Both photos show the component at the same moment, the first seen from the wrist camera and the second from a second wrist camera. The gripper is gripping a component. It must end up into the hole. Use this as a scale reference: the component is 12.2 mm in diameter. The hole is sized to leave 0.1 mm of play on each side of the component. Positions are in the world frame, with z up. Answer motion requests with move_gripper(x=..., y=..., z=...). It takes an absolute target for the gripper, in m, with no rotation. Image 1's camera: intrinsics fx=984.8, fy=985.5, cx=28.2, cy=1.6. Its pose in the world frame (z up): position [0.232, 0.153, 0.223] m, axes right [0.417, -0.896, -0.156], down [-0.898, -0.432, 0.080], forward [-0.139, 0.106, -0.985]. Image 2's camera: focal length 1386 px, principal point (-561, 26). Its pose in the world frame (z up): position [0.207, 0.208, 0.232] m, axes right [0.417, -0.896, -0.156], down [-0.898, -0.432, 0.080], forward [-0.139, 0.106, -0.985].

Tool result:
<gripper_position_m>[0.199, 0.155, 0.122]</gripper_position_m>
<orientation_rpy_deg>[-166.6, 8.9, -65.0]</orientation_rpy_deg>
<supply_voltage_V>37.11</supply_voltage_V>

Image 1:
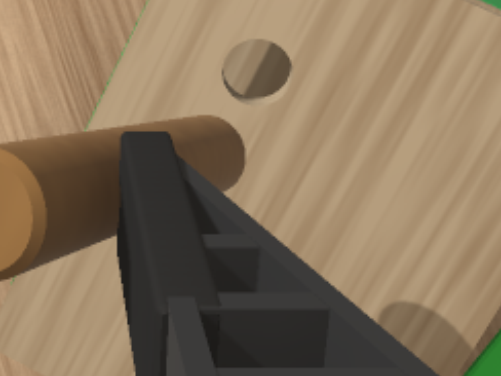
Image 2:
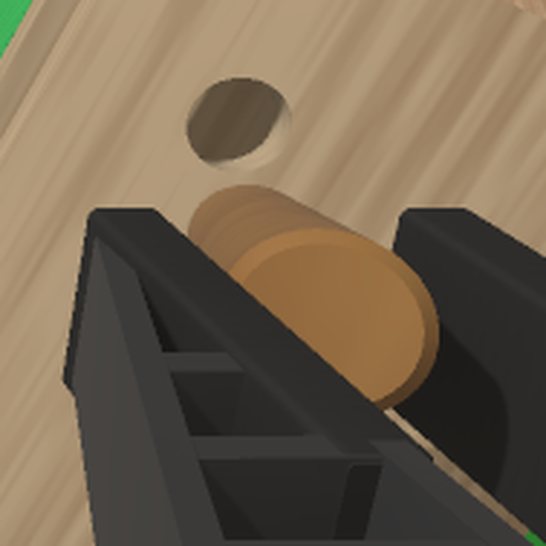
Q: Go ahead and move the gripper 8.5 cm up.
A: move_gripper(x=0.199, y=0.155, z=0.207)

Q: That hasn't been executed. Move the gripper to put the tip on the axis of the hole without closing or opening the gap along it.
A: move_gripper(x=0.208, y=0.150, z=0.123)
